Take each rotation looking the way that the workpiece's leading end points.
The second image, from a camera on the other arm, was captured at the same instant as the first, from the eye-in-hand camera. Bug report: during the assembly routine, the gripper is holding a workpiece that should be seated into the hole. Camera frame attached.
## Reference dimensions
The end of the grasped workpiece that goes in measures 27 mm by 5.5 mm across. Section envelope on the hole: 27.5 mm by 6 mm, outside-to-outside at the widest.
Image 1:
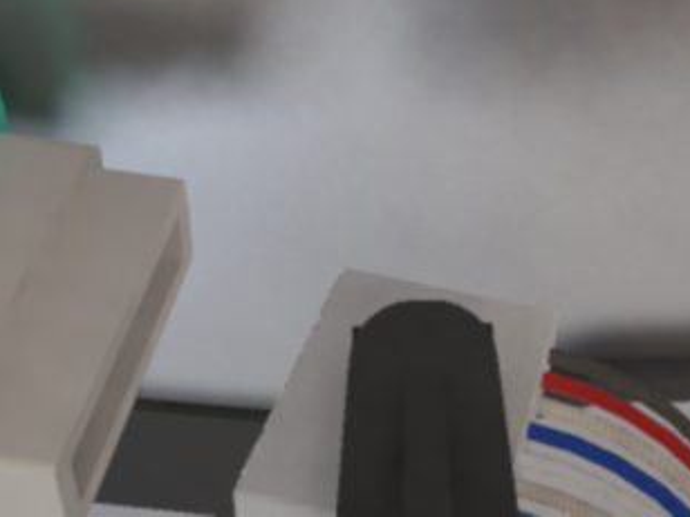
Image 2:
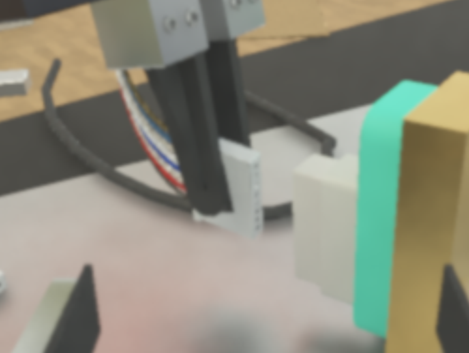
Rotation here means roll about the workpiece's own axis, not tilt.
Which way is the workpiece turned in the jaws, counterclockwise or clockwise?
clockwise
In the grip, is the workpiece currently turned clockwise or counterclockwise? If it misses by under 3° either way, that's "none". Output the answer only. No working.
clockwise
